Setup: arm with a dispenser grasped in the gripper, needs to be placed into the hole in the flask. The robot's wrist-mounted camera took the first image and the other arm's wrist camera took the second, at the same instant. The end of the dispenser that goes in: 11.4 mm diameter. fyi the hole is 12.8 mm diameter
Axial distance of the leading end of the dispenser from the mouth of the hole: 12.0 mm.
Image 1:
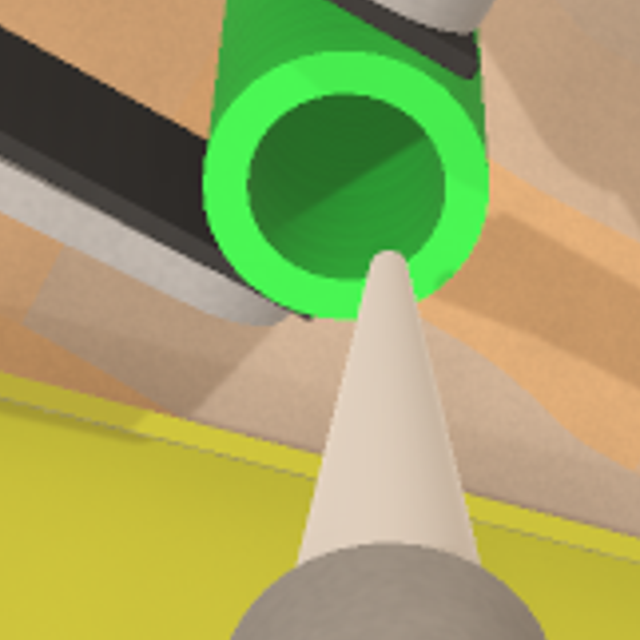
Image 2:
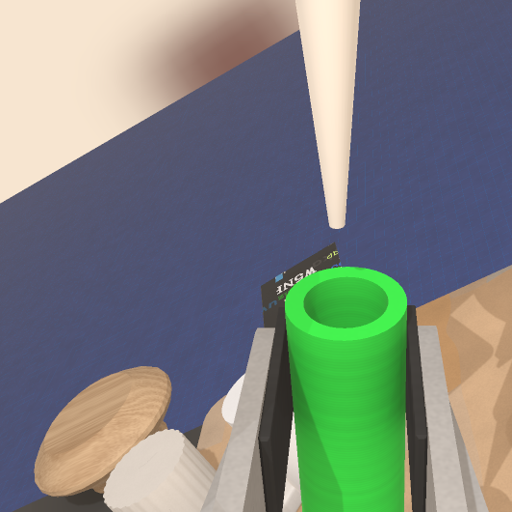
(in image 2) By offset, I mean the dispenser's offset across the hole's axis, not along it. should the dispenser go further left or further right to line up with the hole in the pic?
further right
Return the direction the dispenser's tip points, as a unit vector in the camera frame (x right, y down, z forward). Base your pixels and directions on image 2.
[0.02, 0.83, 0.55]
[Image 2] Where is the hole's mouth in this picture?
(345, 301)
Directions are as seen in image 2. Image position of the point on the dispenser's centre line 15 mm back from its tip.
(333, 129)
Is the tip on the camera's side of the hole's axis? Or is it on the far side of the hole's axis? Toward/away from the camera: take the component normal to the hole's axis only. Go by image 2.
far side
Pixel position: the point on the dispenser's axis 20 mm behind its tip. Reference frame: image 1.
(388, 405)
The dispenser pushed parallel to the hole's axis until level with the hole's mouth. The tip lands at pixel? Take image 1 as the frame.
(388, 196)
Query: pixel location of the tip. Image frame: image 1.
(388, 267)
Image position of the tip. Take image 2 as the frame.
(337, 224)
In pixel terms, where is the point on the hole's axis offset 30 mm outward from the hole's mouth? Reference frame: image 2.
(339, 116)
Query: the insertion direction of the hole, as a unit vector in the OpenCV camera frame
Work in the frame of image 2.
[0.02, 0.83, 0.55]
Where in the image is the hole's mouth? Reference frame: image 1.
(346, 188)
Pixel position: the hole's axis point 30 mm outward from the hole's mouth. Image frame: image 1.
(340, 382)
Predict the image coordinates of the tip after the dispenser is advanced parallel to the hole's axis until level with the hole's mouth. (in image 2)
(339, 291)
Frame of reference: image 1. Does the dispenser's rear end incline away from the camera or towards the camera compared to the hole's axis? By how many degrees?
0 deg
